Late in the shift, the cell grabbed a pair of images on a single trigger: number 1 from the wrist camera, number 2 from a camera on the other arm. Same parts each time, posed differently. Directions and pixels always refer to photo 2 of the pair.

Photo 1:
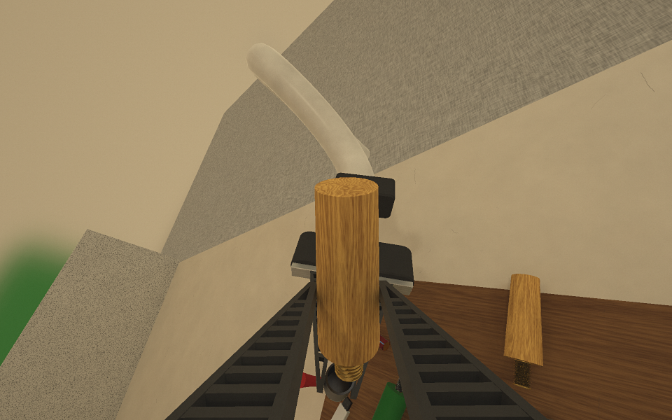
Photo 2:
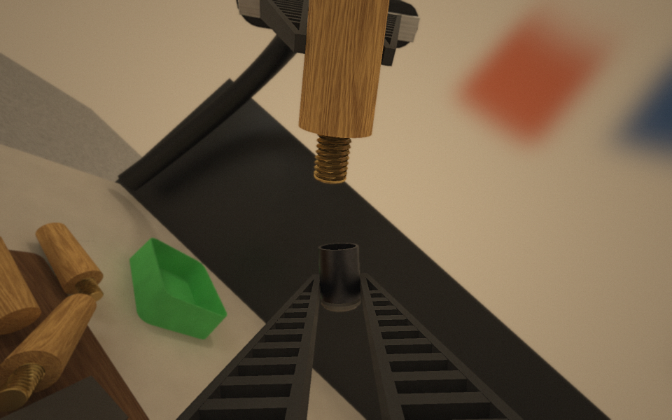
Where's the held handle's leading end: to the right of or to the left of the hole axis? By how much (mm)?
left, 2 mm

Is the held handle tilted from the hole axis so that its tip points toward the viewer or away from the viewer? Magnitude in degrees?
away, 24.4°
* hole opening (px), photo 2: [338, 246]
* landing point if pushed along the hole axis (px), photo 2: [333, 245]

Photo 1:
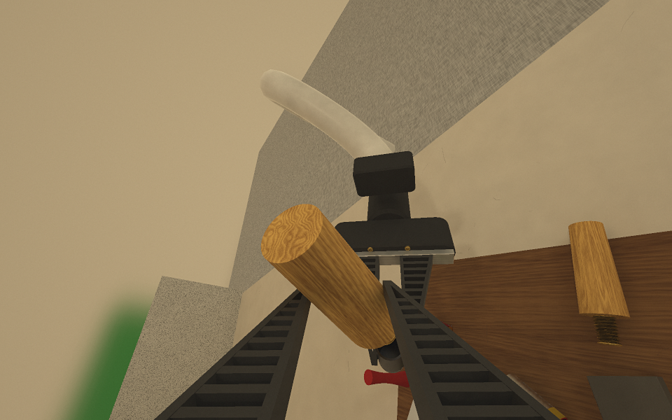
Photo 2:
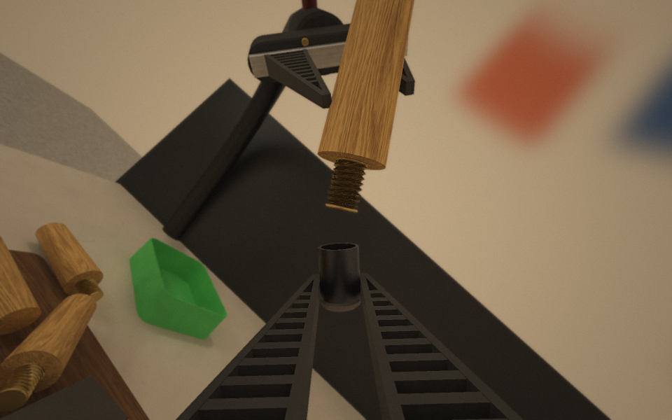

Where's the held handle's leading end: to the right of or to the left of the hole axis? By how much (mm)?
right, 2 mm

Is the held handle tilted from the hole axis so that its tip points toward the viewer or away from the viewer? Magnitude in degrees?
toward, 3.0°
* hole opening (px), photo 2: [338, 246]
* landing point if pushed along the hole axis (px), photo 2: [342, 246]

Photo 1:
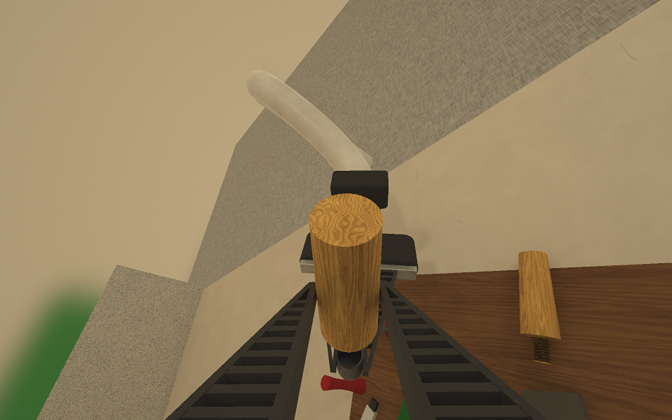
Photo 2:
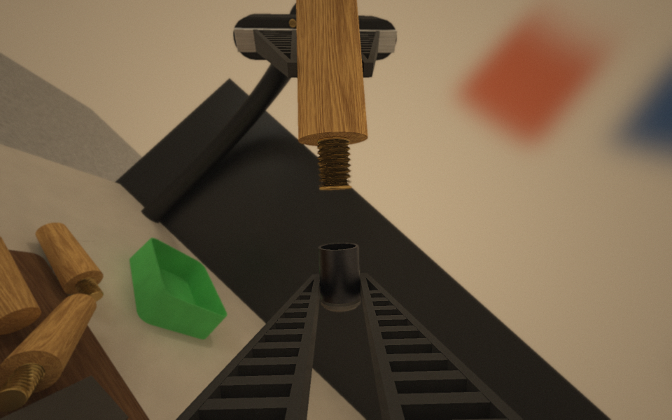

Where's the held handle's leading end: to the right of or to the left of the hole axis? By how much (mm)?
0 mm

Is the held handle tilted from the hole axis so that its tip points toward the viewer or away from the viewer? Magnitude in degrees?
0.0°
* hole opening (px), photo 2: [338, 246]
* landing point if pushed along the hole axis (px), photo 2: [338, 246]
